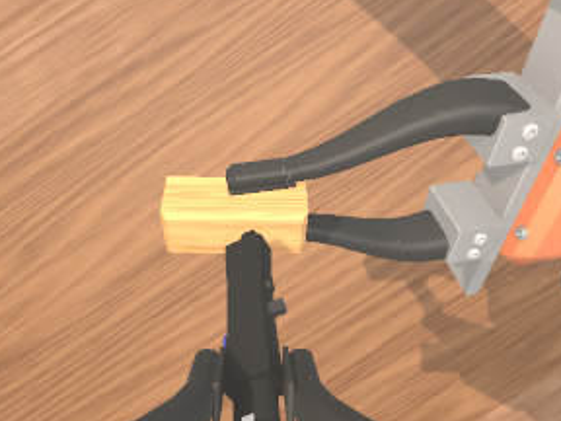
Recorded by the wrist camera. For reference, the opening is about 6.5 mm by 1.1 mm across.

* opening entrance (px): (234, 235)
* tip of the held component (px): (247, 232)
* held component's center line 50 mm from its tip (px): (254, 386)
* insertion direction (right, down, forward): [-0.02, -0.68, 0.73]
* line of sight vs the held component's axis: 38°
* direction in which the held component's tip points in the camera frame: [-0.07, -0.55, 0.84]
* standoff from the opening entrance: 0 mm
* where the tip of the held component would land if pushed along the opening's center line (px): (247, 231)
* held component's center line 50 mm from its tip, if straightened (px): (243, 408)
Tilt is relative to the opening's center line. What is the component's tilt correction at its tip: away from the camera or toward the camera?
The tip needs 10° toward the camera.
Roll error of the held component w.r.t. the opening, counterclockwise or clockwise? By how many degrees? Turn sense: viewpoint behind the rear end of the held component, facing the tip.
Hard to tell from this view: somewhere between 3° clockwise and 36° counterclockwise. I'd look again from closer, or from another side.
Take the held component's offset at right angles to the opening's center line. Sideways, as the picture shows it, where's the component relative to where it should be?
Too far right
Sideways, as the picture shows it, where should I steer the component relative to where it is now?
Further left
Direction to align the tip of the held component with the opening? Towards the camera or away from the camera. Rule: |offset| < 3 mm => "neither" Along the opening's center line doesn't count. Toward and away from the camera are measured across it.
neither
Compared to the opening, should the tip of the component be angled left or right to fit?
Right.
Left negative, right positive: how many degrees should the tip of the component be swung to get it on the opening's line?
2°
